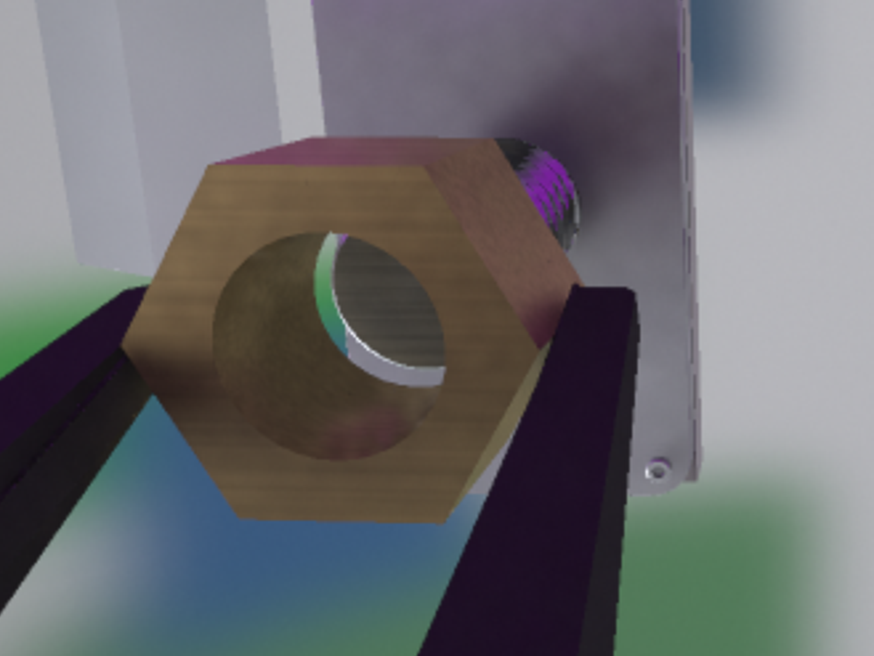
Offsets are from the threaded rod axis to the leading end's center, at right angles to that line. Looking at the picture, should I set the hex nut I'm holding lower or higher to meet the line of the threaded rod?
lower
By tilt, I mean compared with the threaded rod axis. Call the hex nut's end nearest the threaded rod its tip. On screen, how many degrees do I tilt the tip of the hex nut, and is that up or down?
4°, up
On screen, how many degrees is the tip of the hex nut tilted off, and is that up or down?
4°, down
